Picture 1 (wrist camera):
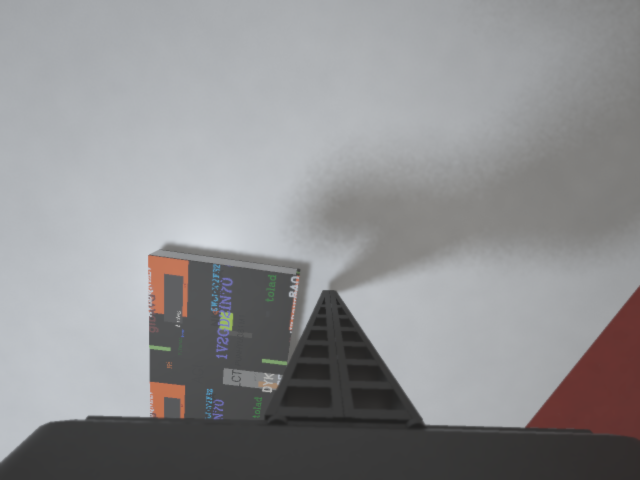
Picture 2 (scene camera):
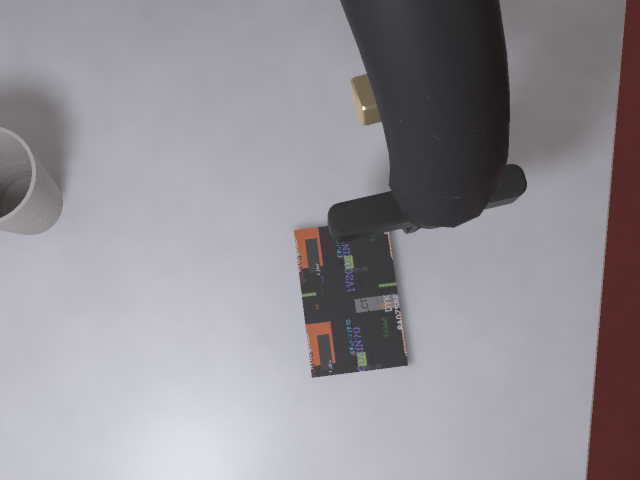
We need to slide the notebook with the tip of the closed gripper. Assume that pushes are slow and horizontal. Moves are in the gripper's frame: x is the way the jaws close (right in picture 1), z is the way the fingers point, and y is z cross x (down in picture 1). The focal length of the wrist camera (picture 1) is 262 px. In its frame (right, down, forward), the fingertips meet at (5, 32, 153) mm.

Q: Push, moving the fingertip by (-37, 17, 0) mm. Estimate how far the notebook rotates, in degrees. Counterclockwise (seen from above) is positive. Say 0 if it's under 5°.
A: 10

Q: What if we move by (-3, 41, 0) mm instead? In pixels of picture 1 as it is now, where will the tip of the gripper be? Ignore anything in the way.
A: (320, 354)
